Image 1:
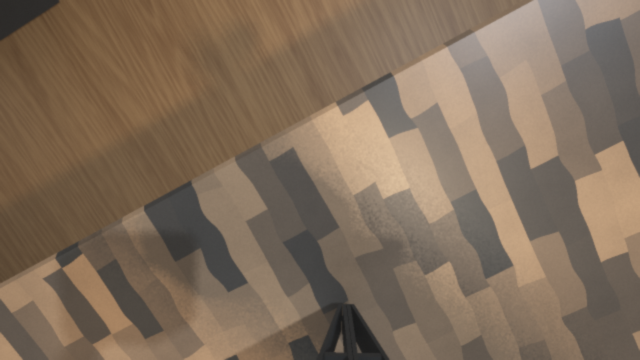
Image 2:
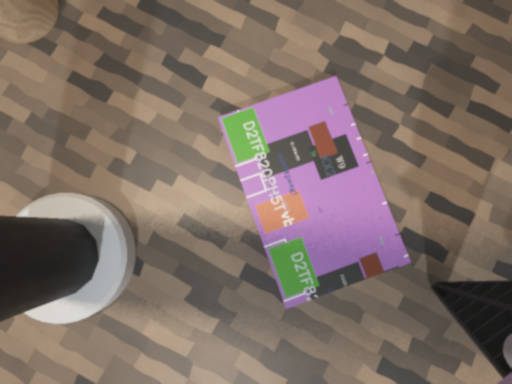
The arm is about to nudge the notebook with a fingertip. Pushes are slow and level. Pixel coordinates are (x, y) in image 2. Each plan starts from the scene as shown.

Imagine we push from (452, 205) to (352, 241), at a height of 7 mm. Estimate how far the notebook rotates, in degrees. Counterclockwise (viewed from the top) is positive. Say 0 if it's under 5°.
-19

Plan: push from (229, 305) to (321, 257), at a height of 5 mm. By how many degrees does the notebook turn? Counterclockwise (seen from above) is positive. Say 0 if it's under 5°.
21

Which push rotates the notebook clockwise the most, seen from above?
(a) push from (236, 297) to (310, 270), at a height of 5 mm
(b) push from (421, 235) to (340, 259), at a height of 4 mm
(b)

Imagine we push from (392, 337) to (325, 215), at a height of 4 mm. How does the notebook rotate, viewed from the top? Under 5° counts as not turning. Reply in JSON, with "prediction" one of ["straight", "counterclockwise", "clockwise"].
{"prediction": "straight"}

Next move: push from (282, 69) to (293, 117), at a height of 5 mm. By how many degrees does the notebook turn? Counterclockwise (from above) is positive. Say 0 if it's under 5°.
0

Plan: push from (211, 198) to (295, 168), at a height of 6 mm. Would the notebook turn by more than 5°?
Yes.
